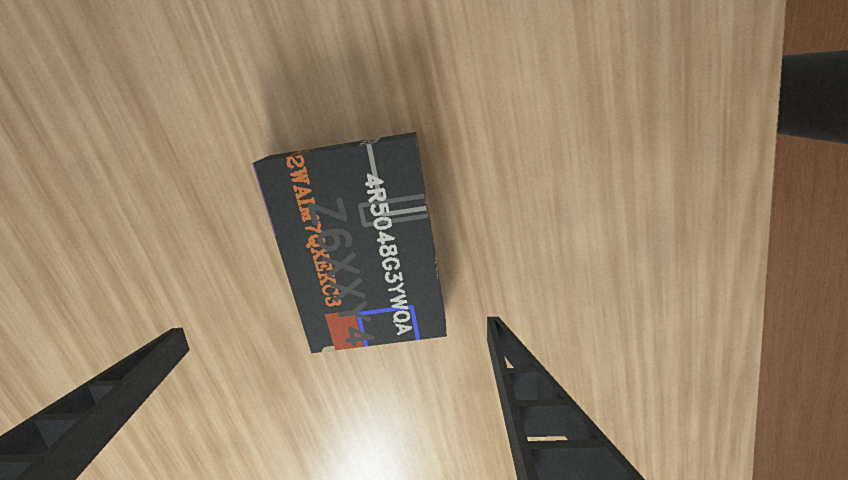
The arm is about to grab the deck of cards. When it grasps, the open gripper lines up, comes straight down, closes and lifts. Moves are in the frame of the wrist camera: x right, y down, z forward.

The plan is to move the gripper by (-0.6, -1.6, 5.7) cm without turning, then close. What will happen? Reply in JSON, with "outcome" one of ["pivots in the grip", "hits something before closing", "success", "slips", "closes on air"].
{"outcome": "closes on air"}
